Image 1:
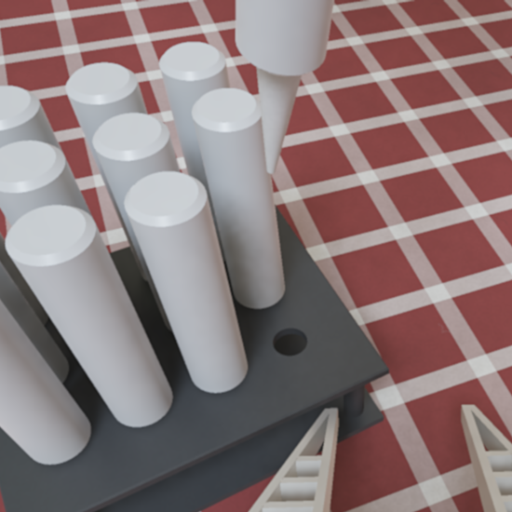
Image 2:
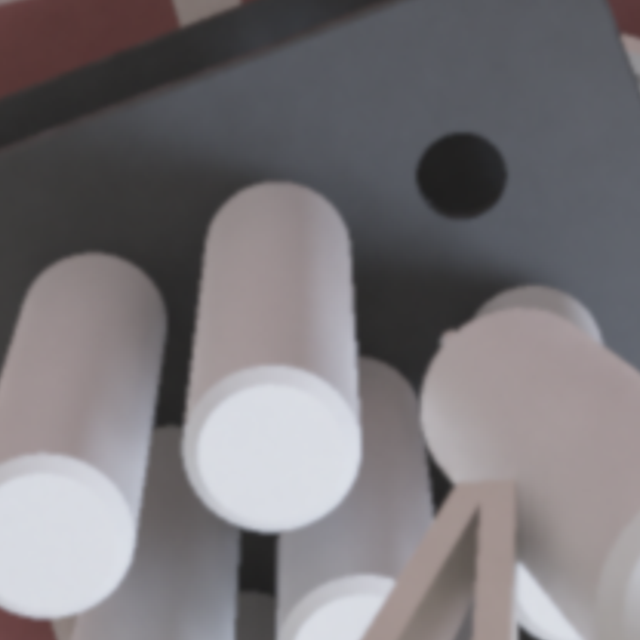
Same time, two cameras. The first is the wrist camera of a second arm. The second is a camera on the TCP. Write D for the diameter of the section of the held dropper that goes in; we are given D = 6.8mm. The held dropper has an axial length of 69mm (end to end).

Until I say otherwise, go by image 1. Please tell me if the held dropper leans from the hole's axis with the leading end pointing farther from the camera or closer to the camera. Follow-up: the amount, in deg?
farther, 8°

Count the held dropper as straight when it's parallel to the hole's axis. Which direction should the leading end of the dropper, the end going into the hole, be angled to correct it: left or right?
right

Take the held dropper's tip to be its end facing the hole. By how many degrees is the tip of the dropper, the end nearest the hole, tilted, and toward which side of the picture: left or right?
8° to the left

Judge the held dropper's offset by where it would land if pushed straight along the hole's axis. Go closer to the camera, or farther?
Closer.

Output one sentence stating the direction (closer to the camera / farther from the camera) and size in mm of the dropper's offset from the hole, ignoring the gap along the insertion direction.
The dropper is 3 mm farther from the camera.
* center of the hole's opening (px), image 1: (290, 341)
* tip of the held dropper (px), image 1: (271, 170)
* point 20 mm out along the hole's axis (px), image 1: (282, 281)
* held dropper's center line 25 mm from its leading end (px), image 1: (282, 27)
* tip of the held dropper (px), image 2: (451, 341)
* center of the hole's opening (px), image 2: (461, 176)
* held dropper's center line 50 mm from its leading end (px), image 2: (626, 509)
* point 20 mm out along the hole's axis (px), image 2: (475, 245)
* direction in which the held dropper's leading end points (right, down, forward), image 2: [-0.22, -0.14, 0.97]
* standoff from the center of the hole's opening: 0.044 m
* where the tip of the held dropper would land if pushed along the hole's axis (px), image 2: (424, 172)
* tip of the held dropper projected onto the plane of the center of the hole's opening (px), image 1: (290, 330)

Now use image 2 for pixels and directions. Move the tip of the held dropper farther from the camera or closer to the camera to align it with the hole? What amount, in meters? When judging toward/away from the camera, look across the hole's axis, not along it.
farther, 0.001 m

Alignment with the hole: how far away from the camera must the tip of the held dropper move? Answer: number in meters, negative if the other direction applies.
0.001
